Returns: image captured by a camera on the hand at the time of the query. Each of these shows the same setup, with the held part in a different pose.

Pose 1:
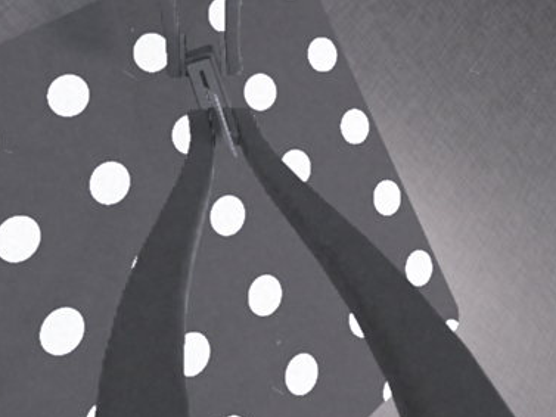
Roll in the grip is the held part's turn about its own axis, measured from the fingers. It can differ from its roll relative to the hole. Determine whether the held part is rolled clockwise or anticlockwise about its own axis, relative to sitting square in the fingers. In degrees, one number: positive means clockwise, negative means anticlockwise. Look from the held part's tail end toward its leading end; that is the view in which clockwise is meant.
-16
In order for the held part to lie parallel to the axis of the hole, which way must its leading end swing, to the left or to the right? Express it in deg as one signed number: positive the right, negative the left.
3
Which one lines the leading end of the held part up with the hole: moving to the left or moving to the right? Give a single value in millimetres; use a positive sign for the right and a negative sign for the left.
-2.8
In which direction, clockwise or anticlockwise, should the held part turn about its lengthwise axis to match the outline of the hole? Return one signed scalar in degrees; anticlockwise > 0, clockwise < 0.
0
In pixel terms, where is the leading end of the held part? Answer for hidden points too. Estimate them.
(213, 110)

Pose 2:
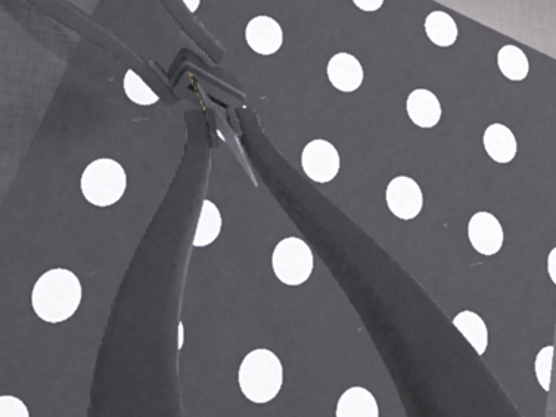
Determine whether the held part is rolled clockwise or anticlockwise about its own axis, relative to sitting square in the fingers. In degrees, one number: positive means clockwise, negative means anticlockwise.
-21
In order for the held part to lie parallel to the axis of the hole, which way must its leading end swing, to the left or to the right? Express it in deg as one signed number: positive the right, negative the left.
11
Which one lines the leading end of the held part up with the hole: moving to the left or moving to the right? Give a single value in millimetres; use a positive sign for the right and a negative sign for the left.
3.4
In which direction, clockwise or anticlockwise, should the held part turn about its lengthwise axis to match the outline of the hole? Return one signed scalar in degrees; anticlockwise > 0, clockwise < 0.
36
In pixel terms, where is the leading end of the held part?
(198, 92)

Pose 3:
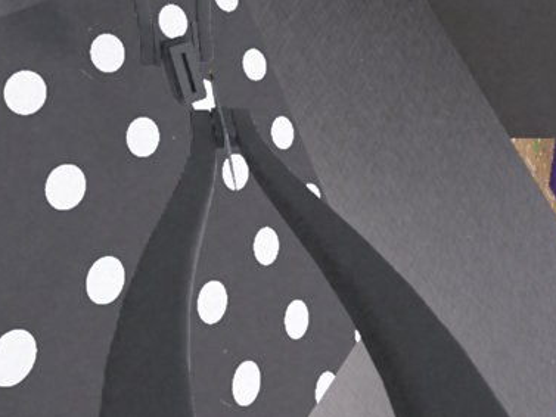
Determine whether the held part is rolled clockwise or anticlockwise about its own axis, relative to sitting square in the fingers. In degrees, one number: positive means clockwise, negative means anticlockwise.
-8
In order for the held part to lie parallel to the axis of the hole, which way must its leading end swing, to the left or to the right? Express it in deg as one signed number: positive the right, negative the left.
-9
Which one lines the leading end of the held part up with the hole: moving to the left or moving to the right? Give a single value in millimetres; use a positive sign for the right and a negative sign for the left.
-2.7
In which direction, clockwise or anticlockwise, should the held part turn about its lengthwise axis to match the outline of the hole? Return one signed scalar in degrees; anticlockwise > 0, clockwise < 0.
5
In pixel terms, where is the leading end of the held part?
(213, 91)

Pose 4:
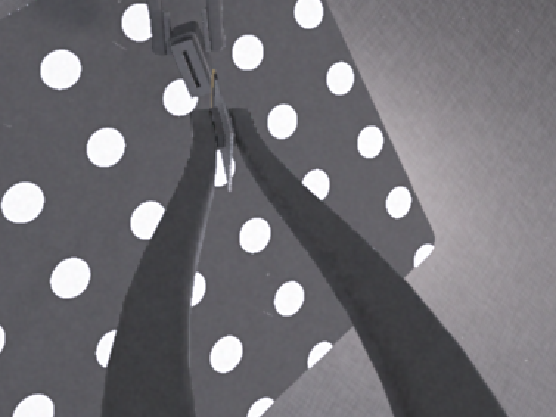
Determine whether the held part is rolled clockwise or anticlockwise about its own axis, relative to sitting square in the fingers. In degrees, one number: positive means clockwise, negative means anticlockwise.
3
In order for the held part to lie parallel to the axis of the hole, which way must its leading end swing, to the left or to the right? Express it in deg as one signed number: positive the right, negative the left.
6
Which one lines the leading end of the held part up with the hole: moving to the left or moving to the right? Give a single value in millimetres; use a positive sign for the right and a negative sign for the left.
-9.0
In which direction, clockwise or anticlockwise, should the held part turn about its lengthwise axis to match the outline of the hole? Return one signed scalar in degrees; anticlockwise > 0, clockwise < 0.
22
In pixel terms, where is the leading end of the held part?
(212, 91)
